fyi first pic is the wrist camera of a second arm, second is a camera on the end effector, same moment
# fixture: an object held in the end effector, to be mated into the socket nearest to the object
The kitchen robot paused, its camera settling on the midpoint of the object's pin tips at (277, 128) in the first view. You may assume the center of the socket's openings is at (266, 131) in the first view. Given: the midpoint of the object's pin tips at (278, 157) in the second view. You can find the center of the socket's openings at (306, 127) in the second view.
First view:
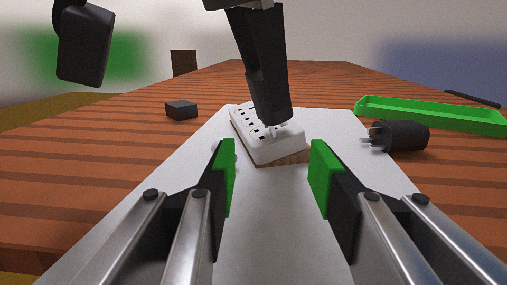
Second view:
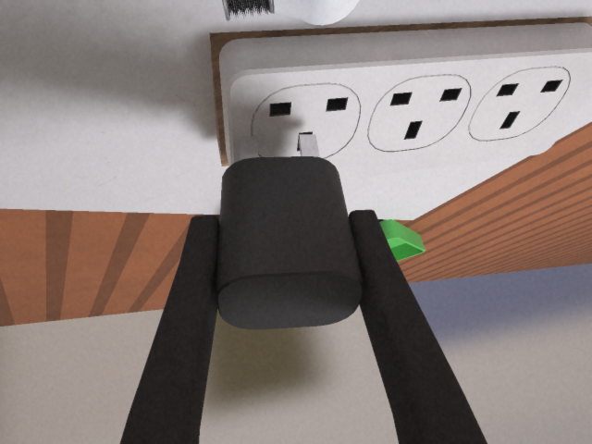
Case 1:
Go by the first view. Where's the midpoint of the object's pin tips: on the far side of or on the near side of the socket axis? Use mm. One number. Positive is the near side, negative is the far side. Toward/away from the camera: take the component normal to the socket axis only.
9

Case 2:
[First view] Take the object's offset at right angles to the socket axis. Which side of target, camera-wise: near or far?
Near.

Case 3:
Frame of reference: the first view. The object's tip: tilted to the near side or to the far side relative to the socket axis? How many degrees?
far side, 10 deg

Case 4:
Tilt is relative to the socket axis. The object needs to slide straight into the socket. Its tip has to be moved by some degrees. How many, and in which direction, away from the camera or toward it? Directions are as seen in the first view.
10 degrees, toward the camera.

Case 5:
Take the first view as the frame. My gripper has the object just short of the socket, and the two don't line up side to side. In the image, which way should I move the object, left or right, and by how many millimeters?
Left, 12 mm

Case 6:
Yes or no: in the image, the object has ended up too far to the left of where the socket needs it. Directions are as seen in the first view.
No
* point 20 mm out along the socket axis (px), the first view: (262, 115)
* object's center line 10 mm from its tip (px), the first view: (275, 120)
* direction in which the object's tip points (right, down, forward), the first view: [0.25, 0.78, 0.58]
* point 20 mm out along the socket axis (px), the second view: (320, 162)
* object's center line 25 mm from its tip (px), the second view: (282, 203)
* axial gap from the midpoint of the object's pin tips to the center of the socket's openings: 5 mm
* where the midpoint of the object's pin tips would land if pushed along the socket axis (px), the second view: (275, 149)
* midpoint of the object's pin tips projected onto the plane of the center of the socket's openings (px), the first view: (278, 132)

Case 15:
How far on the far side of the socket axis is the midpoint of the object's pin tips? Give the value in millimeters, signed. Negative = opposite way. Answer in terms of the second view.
6

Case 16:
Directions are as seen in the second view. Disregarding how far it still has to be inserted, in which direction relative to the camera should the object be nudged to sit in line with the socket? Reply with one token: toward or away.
toward
